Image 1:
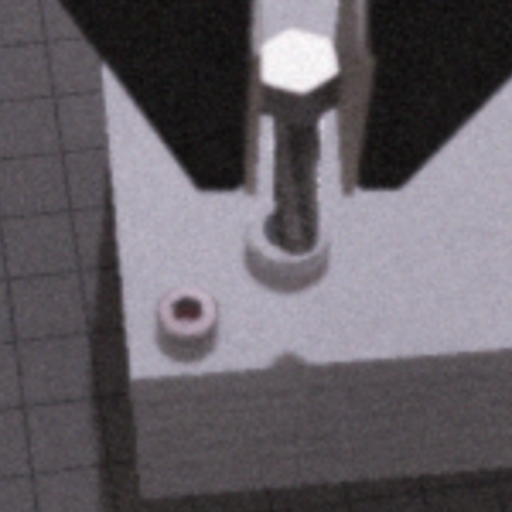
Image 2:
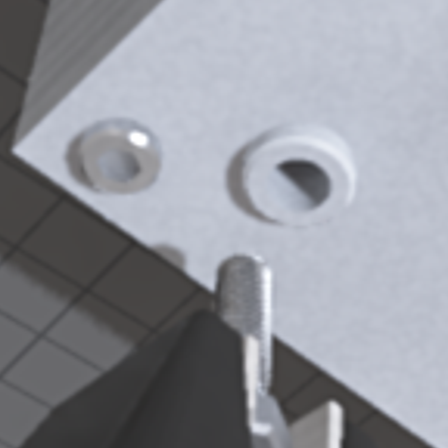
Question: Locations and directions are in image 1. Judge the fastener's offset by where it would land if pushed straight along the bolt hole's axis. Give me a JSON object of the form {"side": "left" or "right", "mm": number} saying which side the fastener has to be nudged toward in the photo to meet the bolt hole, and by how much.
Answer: {"side": "left", "mm": 1}

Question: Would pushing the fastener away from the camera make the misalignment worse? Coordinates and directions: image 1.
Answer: No

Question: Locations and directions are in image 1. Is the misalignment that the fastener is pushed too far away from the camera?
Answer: No

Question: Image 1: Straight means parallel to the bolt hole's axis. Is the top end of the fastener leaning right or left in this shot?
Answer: Left.

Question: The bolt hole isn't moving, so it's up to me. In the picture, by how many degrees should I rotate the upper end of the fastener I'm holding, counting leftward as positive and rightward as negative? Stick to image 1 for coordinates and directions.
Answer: -4°

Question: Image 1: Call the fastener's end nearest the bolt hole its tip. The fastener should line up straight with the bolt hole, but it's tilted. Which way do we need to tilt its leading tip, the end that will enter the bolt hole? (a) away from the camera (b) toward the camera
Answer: a

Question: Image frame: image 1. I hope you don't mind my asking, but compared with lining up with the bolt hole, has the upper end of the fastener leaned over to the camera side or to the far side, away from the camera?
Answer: Far side

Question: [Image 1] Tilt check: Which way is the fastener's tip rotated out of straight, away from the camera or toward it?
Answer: The tip is rotated 5° toward the camera.
